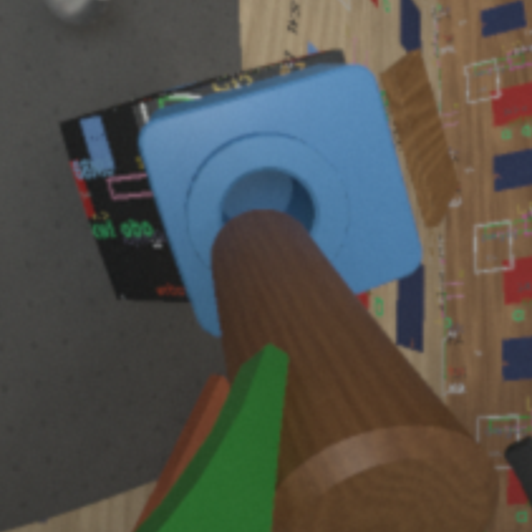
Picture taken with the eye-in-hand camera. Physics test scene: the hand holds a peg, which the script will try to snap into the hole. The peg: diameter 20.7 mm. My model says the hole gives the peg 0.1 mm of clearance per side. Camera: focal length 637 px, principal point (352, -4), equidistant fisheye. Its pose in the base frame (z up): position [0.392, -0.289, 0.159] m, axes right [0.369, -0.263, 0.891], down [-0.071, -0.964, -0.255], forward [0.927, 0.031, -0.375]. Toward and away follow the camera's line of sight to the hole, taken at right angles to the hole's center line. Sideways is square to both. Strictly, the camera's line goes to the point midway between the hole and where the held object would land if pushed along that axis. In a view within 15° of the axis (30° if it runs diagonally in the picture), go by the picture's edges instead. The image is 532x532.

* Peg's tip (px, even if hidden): (261, 256)

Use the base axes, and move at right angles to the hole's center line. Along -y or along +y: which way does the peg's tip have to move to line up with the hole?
+y

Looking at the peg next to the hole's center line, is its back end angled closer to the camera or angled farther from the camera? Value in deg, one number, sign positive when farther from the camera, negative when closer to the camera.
0.0
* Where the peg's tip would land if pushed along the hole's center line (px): (253, 235)

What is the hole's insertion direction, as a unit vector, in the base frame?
[0.79, 0.00, -0.61]
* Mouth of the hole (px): (269, 216)
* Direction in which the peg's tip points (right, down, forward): [-0.25, 0.10, 0.96]

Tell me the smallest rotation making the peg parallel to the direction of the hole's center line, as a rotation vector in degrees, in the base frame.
[0, 0, 0]
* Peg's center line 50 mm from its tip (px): (310, 368)

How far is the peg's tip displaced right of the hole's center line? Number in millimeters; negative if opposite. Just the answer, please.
-5.1
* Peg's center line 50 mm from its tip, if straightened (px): (310, 368)

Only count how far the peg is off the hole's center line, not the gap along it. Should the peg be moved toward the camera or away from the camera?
toward the camera

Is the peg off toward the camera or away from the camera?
away from the camera

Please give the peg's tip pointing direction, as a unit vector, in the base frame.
[0.79, 0.00, -0.61]
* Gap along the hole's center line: 15.4 mm
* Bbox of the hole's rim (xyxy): [222, 171, 315, 260]
